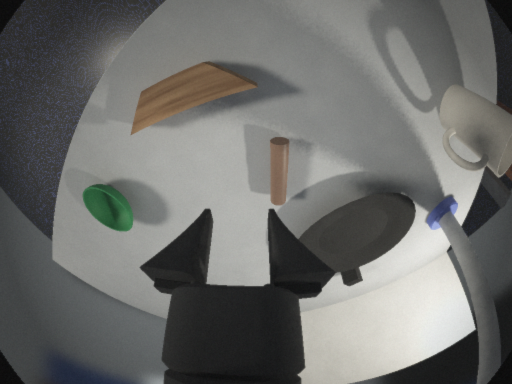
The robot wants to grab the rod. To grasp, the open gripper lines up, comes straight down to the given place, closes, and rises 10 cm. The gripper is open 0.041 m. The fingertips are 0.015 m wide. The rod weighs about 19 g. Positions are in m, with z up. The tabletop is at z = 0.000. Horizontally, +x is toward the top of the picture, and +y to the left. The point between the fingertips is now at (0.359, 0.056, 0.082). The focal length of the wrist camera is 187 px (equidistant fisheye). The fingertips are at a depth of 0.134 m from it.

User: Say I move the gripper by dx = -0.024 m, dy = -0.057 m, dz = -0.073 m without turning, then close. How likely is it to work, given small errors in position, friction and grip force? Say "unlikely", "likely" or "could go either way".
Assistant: unlikely

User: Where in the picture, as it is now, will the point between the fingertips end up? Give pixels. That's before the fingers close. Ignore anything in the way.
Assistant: (295, 179)

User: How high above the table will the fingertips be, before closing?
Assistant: 0.009 m

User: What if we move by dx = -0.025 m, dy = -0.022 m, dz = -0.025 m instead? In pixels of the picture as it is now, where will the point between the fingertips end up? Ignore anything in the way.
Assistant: (266, 213)

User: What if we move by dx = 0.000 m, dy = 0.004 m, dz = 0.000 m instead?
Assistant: (233, 215)
